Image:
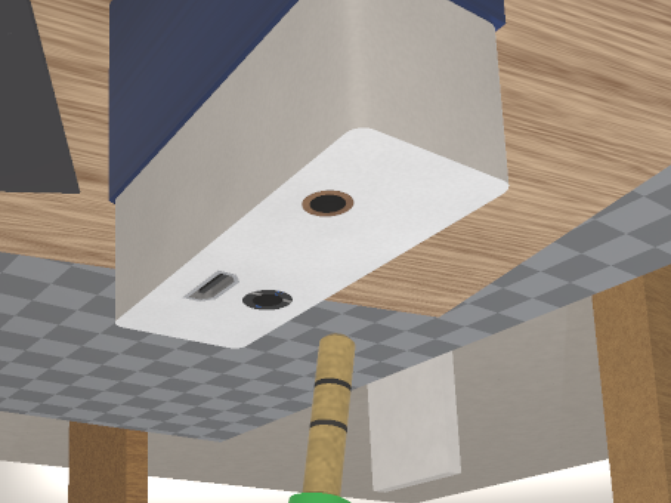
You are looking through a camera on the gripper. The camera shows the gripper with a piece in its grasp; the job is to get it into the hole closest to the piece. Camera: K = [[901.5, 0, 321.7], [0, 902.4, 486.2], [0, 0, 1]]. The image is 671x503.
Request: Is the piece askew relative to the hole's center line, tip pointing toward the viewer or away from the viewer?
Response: Away
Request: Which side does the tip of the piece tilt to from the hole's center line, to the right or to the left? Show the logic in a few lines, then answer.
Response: Tip at (337,339)
20 mm back along its center line: (326,446)
If it were straight, that would be at (343,451)
The difference has a component of 16.3 px to the left
At about 5.94 px/mm, that's 16.3 / 5.94 = 2.7 mm
Its back end leans asin(2.7 / 20) = 8° that way, so its tip points to the right
Answer: Right
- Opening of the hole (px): (327,203)
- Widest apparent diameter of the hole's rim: 37 px
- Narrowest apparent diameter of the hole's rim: 18 px
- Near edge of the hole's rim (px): (327,194)
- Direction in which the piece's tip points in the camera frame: [0.10, -0.94, 0.32]
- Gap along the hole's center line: 25.7 mm
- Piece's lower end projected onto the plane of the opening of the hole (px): (331,203)
